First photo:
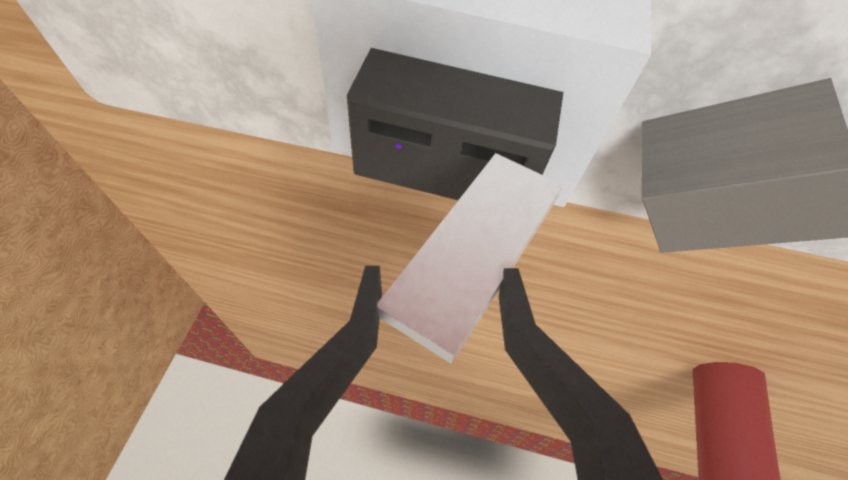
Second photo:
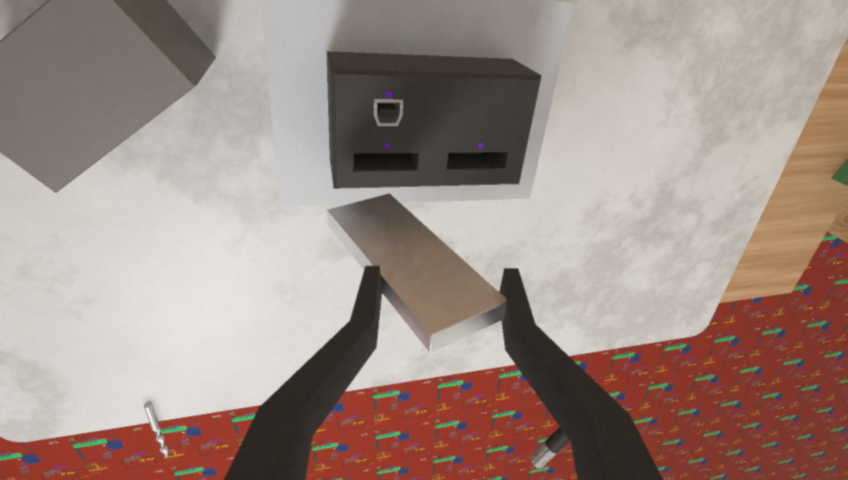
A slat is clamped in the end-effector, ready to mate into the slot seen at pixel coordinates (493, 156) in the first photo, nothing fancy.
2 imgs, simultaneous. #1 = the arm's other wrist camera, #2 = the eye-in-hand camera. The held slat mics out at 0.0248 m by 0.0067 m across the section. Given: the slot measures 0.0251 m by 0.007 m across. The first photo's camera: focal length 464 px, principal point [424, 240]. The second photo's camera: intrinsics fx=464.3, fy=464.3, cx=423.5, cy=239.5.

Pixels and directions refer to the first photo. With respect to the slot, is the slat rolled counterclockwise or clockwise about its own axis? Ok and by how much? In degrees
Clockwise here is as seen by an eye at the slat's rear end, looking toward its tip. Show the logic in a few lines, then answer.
Across its tip, its midline runs from [494, 160] to [560, 191]
Matched to the slot, that would run from [495, 158] to [559, 192]
So it's rolled about 4° counterclockwise
So: Counterclockwise, 4°
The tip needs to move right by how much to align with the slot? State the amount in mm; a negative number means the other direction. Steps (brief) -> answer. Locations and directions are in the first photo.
Tip at [526, 175], slot at [493, 156]
Gap along the axis ≈ 15.5 mm
Pushed straight in, it lands at [532, 142]
Its miss has a component of 35.4 px right
Scale that way ≈ 2.76 px/mm
Offset = 35.4 / 2.76 = 12.8 mm
So: -12.8
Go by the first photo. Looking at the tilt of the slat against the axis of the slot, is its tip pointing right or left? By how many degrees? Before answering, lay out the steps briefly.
Tip at [526, 175]
50 mm back along its center line: [449, 283]
If it were straight, that would be at [502, 307]
The difference has a component of 57.2 px left
At about 3.54 px/mm, that's 57.2 / 3.54 = 16.2 mm
Its rear end leans asin(16.2 / 50) = 19° that way, so its tip points right
So: Right, 19°
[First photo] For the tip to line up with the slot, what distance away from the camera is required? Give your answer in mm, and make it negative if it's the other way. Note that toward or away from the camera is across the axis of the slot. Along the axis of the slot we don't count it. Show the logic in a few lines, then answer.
The first photo: tip at [526, 175], slot at [493, 156]
The second photo: tip at [359, 208], slot at [386, 162]
Let g be the gap along the axis, d the offset away from the first photo's camera, and s the offset to the right in the first photo
s ≈ 12.8 mm
In the first photo it looks 3.7 mm out along the axis: 0.73 g + 0.68 d - 0.03 s = 3.7
In the second photo it looks 12.3 mm out along the axis: 0.42 g - 0.87 d - 0.26 s = 12.3
Solving: g = 15.4 mm, d = -10.5 mm
So: 10.5
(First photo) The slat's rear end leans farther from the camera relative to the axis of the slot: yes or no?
No
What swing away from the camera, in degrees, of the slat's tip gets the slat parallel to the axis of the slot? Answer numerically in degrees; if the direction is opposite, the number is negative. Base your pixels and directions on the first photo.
-2
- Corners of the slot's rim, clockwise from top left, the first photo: [462, 142], [528, 158], [523, 170], [460, 155]
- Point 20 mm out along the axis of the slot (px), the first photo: [483, 197]
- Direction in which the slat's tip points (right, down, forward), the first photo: [0.55, -0.69, 0.47]
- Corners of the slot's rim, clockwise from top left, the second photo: [353, 153], [418, 153], [417, 169], [353, 171]
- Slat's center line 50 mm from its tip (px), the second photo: [432, 286]
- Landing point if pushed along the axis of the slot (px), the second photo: [355, 189]
